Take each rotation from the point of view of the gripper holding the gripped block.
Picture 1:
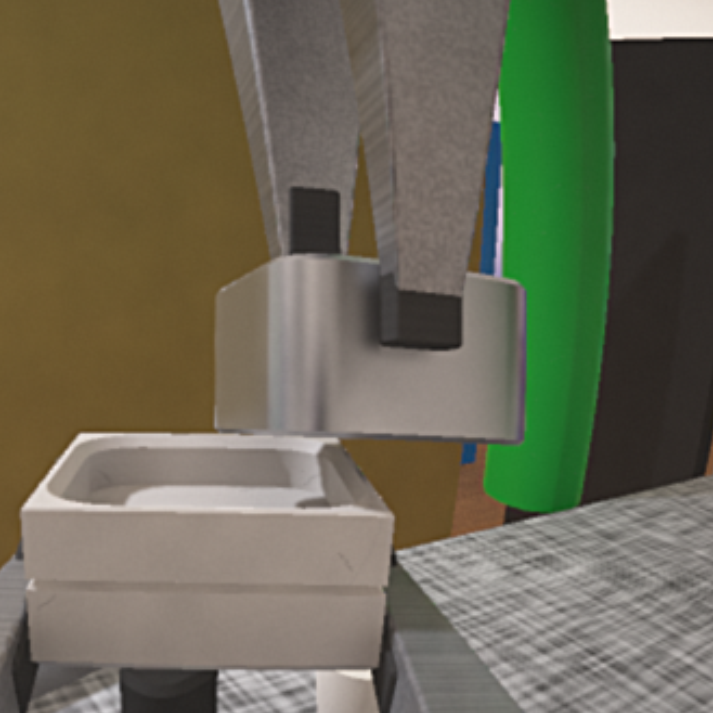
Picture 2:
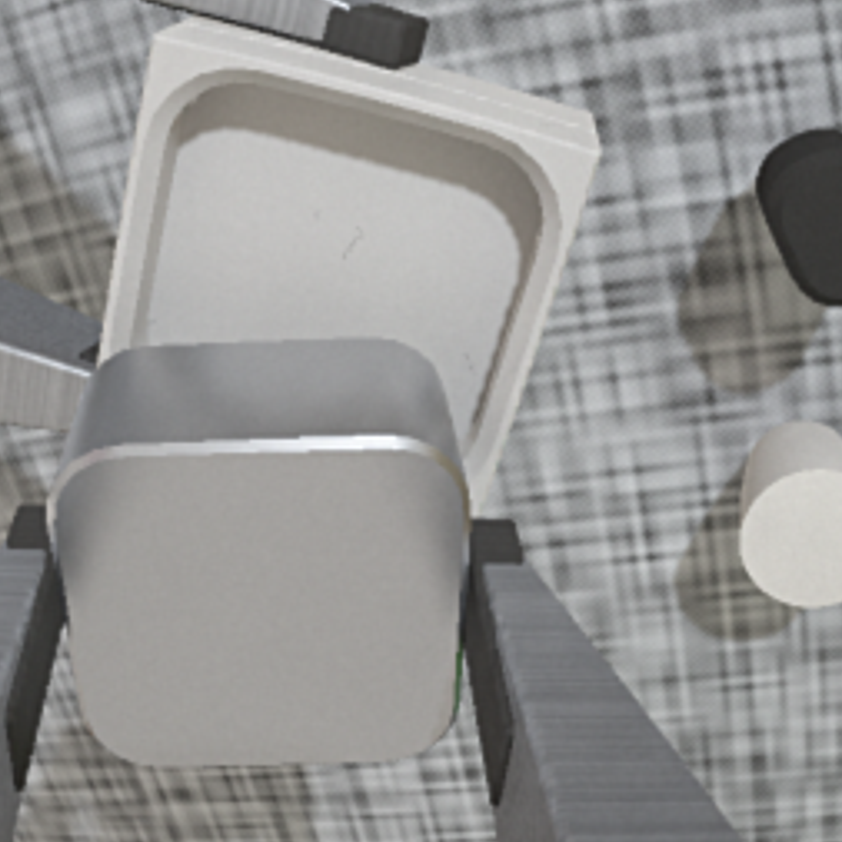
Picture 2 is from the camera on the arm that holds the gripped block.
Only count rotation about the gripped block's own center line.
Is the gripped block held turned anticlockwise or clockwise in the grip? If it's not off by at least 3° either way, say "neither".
Anticlockwise
